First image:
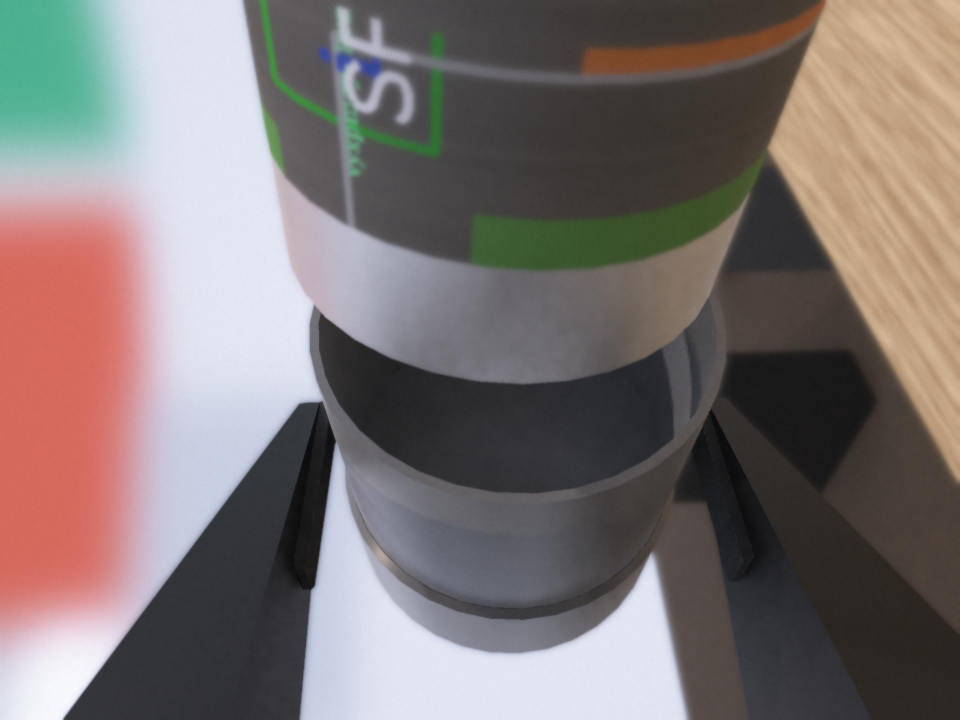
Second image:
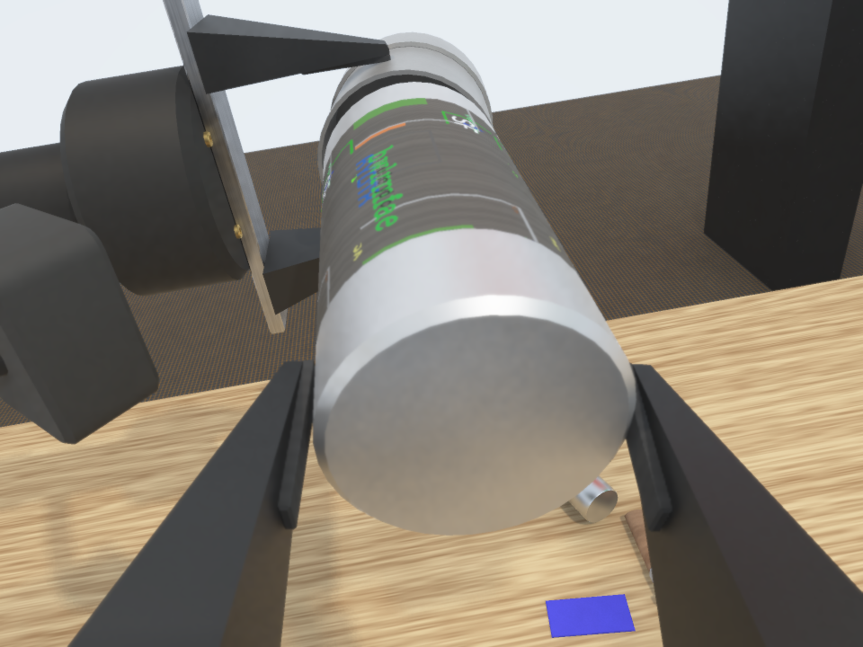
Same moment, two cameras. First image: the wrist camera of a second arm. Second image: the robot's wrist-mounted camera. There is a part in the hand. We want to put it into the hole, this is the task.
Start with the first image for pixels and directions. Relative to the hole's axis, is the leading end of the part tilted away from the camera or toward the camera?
Toward
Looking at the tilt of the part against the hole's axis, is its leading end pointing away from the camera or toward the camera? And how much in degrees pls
Toward, 6°
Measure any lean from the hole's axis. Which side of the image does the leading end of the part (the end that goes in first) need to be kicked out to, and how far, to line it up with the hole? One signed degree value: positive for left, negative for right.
-3°
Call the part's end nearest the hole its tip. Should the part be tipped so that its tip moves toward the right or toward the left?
Its tip should move toward the right.
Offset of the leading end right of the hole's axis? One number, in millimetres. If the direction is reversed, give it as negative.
-2.6
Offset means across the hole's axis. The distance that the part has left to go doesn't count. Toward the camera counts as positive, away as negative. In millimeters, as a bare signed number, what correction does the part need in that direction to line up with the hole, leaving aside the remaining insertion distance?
2.0
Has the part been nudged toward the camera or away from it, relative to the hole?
Away from it
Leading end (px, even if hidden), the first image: [501, 235]
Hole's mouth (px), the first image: [516, 313]
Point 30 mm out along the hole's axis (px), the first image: [525, 144]
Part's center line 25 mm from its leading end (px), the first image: [519, 50]
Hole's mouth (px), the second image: [408, 165]
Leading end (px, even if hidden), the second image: [413, 171]
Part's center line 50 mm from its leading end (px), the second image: [432, 248]
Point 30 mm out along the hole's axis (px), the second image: [405, 198]
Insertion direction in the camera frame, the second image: [0.00, -0.54, 0.84]
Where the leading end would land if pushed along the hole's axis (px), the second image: [413, 157]
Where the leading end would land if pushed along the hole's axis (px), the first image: [499, 302]
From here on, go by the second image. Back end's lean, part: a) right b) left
a
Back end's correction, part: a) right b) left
b
